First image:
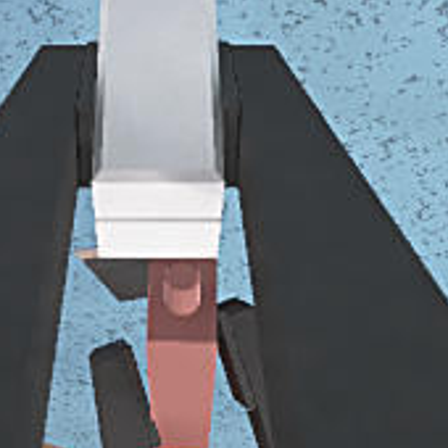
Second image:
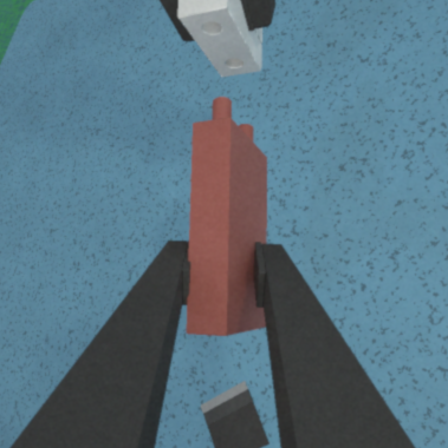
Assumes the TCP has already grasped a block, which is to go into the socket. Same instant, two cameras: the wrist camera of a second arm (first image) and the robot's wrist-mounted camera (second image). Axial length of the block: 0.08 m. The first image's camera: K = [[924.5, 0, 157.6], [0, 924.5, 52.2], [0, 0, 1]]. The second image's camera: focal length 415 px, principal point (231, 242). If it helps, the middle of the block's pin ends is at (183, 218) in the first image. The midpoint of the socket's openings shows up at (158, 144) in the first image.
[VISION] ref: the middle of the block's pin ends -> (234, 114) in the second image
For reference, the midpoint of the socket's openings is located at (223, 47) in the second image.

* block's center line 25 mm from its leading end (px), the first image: (183, 275)
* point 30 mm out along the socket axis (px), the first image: (158, 229)
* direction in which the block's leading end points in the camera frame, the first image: [-0.02, -0.63, -0.78]
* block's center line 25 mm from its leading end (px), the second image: (233, 178)
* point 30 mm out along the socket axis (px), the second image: (221, 121)
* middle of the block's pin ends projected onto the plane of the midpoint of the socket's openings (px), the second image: (236, 46)
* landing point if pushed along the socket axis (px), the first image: (187, 140)
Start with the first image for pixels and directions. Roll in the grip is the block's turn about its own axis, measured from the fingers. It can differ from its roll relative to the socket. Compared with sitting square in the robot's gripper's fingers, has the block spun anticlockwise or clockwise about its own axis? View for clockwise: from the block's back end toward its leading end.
anticlockwise
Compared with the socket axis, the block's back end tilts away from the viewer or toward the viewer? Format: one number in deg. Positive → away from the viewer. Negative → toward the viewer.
0
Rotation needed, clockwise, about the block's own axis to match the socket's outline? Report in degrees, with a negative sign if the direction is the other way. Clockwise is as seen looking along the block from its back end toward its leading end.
+2
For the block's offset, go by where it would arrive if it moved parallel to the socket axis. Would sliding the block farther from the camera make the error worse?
Yes
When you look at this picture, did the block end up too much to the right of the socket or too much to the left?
right
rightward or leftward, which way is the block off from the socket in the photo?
rightward
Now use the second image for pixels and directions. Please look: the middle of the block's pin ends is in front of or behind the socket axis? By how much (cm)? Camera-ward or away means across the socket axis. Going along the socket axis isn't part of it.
in front, 0.10 cm
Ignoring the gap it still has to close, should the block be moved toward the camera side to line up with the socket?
No
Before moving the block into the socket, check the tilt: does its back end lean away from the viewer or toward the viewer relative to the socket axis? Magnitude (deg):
toward, 1°
